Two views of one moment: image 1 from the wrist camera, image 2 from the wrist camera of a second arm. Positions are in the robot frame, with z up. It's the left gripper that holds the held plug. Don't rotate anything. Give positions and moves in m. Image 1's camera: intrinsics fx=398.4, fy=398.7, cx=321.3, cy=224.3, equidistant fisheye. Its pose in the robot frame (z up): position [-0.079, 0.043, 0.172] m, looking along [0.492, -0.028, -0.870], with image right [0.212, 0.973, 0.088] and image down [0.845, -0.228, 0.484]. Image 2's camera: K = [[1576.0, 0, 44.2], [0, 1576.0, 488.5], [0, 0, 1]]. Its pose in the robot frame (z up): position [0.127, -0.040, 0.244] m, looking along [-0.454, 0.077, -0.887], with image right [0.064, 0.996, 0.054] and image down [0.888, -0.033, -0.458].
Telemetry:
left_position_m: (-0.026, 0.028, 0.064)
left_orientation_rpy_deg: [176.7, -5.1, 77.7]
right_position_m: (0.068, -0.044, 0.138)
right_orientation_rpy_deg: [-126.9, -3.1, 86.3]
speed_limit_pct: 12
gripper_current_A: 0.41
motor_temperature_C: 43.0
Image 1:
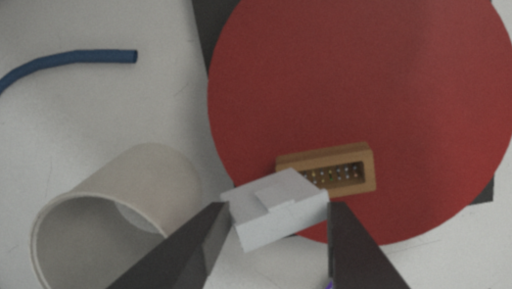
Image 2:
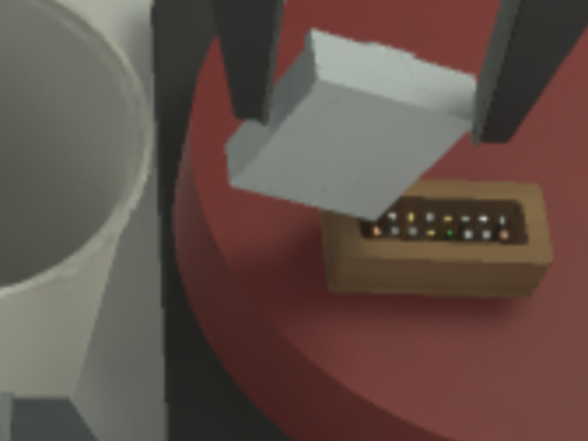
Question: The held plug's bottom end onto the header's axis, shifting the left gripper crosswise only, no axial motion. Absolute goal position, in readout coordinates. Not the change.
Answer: (-0.022, 0.052, 0.064)
